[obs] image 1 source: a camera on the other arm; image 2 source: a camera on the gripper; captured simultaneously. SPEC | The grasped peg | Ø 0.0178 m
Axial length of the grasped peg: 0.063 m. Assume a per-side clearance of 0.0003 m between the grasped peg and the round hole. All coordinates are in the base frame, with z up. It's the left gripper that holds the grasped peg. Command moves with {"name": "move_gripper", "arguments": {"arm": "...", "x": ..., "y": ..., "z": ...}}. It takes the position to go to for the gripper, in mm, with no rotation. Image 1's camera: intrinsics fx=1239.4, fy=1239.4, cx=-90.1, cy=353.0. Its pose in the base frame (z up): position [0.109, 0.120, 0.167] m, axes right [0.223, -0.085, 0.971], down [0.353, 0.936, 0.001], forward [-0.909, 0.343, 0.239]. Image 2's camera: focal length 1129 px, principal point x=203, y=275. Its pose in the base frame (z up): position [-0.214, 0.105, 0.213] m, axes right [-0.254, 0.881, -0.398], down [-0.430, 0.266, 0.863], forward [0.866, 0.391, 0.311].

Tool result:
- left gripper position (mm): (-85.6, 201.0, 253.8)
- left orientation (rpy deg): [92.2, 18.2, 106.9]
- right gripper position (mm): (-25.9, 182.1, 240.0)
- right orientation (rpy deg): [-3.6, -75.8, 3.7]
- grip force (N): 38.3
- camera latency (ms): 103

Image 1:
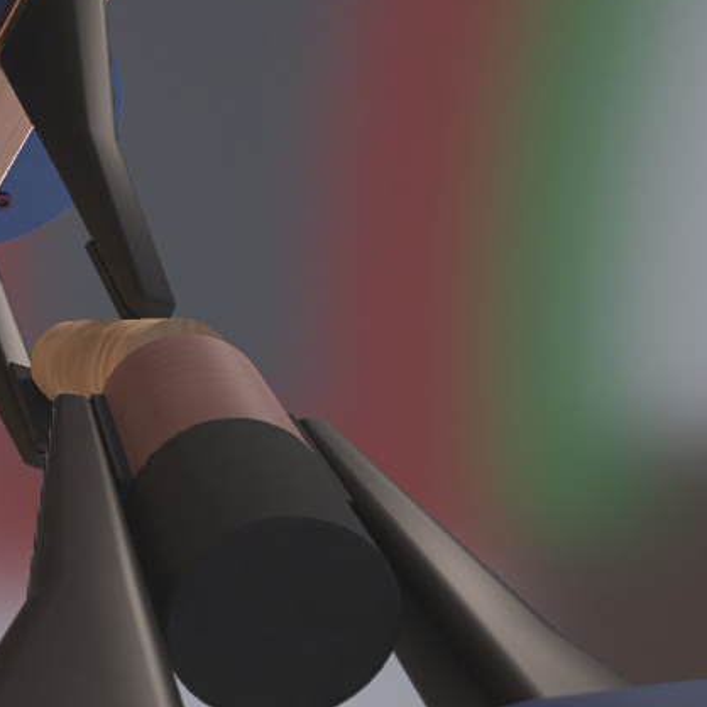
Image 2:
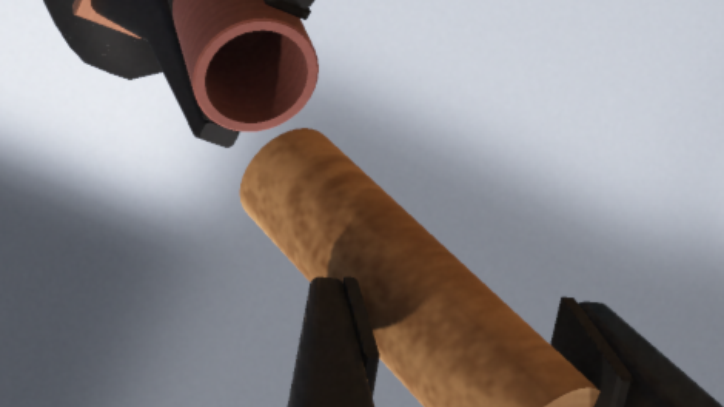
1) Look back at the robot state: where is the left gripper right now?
(-85.6, 201.0, 253.8)
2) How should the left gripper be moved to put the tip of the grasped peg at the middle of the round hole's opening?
{"name": "move_gripper", "arguments": {"arm": "left", "x": -64.7, "y": 197.8, "z": 244.0}}
